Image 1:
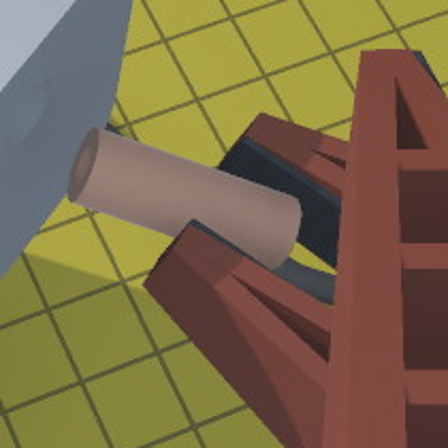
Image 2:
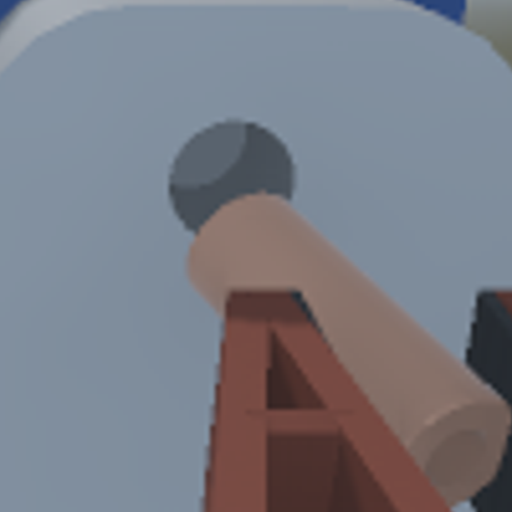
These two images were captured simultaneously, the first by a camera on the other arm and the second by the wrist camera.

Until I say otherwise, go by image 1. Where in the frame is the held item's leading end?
x=83, y=164
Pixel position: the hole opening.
x=28, y=113
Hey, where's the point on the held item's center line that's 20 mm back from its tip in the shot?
x=247, y=221
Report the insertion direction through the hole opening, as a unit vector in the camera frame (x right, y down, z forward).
[-0.82, -0.51, 0.26]
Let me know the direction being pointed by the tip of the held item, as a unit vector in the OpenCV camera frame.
[-0.93, -0.32, -0.20]
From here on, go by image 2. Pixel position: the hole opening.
x=231, y=183
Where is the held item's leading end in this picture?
x=242, y=248
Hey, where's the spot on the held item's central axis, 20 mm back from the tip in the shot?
x=411, y=415
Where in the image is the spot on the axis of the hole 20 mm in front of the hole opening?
x=284, y=248
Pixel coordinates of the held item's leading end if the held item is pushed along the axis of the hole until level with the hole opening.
x=225, y=224
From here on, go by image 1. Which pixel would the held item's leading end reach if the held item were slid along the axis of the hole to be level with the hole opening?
x=26, y=129
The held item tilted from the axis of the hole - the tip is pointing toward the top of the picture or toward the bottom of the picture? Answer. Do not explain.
down
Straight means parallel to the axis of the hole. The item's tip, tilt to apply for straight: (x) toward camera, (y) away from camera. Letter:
y
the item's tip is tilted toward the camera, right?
yes
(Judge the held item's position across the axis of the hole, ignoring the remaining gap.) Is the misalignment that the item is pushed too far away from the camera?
Yes
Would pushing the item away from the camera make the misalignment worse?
Yes
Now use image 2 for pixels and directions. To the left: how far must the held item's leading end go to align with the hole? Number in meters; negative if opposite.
-0.0003
